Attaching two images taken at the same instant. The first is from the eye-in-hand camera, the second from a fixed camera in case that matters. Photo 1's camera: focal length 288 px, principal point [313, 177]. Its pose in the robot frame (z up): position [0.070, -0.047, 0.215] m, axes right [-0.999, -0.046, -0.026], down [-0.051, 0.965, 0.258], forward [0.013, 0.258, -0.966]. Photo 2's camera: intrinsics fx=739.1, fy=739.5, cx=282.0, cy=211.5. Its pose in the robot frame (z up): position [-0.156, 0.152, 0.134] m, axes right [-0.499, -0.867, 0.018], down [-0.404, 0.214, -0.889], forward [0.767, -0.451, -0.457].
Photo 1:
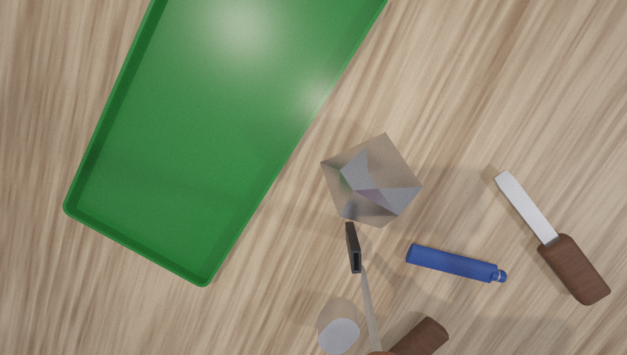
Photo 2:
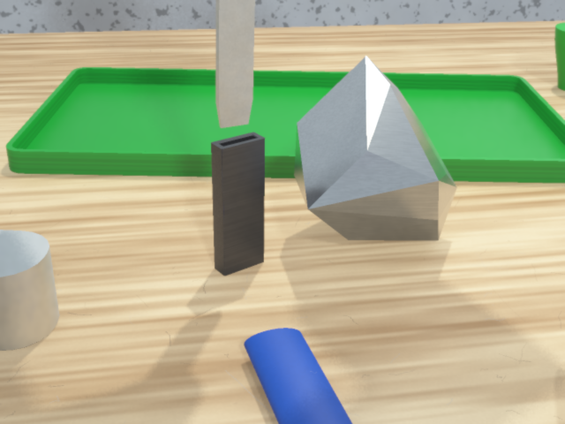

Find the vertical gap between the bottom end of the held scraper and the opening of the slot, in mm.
6 mm

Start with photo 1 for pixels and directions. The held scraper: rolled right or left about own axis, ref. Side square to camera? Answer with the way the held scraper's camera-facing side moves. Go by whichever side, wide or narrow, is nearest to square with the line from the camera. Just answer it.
Right

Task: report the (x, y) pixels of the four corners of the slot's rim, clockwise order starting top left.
[353, 253], [358, 253], [359, 270], [354, 271]

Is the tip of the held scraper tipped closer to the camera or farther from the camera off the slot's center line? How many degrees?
Farther, 3°

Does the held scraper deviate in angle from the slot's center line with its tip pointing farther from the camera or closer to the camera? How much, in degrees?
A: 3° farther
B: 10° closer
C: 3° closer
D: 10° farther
A

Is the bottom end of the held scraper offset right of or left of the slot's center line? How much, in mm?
Right, 2 mm

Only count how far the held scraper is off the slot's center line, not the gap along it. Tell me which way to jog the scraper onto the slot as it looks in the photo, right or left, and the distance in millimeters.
Left, 2 millimeters

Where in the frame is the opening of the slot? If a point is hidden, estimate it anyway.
[356, 262]

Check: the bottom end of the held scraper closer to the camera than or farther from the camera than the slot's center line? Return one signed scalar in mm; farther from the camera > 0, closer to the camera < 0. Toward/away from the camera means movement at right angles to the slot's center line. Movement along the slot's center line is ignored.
4

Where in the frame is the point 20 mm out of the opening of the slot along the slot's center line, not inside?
[360, 280]

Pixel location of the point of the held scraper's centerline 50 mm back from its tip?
[372, 329]

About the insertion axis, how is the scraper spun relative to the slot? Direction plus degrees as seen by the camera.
CW 4°

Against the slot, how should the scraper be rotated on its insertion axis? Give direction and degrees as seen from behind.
Anticlockwise 4°

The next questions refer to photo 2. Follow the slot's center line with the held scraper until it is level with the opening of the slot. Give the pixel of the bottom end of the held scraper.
[234, 145]

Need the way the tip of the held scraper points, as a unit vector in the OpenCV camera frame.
[-0.04, 0.91, 0.40]

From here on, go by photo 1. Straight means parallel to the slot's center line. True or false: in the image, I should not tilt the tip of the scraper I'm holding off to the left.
False

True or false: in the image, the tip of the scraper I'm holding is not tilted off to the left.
True

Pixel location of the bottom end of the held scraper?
[362, 272]

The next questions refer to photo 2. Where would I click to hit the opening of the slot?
[238, 140]

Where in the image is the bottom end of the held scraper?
[234, 125]

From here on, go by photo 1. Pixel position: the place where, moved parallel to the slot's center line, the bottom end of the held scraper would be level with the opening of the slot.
[360, 266]

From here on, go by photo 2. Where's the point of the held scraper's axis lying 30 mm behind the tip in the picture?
[235, 27]
